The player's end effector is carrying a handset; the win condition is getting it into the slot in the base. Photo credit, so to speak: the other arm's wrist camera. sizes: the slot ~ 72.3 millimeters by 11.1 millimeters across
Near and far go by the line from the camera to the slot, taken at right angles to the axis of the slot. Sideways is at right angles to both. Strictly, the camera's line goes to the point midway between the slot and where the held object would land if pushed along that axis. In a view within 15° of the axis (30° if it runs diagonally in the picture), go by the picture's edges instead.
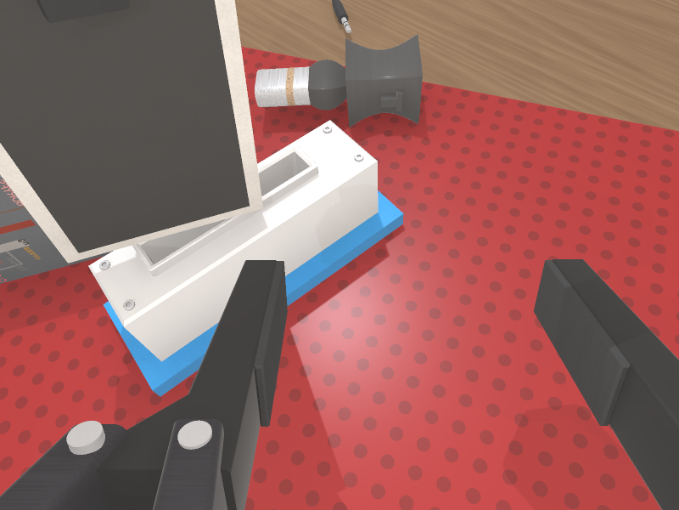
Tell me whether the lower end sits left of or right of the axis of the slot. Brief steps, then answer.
Lower end at (168,226), slot at (227,202)
Gap along the axis ≈ 4.8 mm
Pushed straight in, it lands at (172,233)
Its miss has a component of 63.0 px left
Scale that way ≈ 2.63 px/mm
Offset = 63.0 / 2.63 = 24.0 mm
Final answer: Left
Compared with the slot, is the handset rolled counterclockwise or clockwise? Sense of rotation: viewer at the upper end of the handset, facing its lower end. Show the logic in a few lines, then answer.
Across its lower end, its midline runs from (71,253) to (256,202)
Matched to the slot, that would run from (78,273) to (246,186)
So it's rolled about 16° clockwise
Final answer: Clockwise
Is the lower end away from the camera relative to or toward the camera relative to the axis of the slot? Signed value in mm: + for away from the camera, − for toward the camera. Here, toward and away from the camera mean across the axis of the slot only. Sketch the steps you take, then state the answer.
Lower end at (168,226), slot at (227,202)
Gap along the axis ≈ 4.8 mm
Pushed straight in, it lands at (172,233)
Its miss has a component of 4.3 px toward the camera
Scale that way ≈ 1.98 px/mm
Offset = 4.3 / 1.98 = 2.2 mm
Final answer: -2.2
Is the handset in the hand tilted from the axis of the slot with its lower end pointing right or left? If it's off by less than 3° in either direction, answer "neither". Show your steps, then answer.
Lower end at (168,226)
50 mm back along its center line: (126,123)
If it were straight, that would be at (105,127)
The difference has a component of 20.3 px right
At about 3.58 px/mm, that's 20.3 / 3.58 = 5.7 mm
Its upper end leans asin(5.7 / 50) = 7° that way, so its lower end points left
Final answer: Left
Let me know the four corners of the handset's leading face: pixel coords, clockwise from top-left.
(70,245), (253,195), (259,209), (73,261)
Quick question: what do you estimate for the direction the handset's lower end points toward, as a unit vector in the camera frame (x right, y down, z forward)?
[-0.04, 0.55, 0.83]
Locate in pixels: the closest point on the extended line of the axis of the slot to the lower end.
(224,195)
